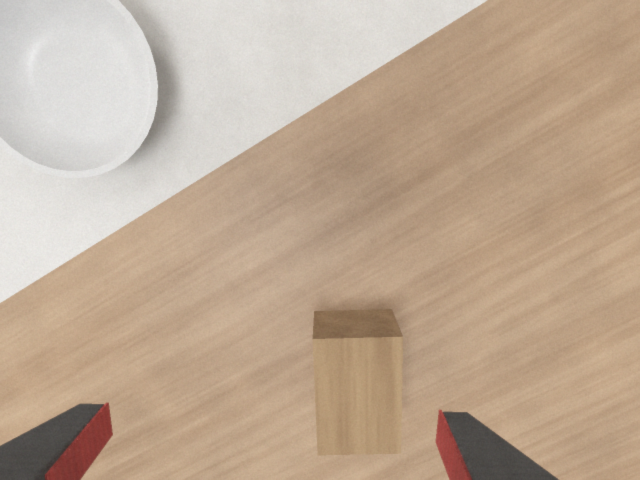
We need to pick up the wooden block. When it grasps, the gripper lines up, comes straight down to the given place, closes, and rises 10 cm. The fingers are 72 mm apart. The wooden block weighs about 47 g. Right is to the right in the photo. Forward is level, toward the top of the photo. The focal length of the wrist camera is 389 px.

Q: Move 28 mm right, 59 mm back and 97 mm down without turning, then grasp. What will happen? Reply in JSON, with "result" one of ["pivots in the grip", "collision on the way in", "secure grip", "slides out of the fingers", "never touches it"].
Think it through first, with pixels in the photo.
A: Open fingertips: (284, 386) and (429, 389)
Their height above the table: 20 mm
Way in: clear.
The fingers overlap it by 10 mm from their tips.
Width at the pads: 41 mm
Once gripped, the pads press on it head-on.
Weight: about 47 g
Center of mass: (355, 379), 2 mm horizontally from the middle of where it's gripped
The pads can hold that.
Answer: {"result": "secure grip"}

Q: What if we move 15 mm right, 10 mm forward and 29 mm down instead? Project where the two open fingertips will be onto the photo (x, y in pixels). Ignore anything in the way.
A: (212, 320) and (463, 325)

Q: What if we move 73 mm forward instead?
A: (57, 64) and (467, 70)

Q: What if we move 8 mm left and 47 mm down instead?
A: (160, 323) and (373, 328)
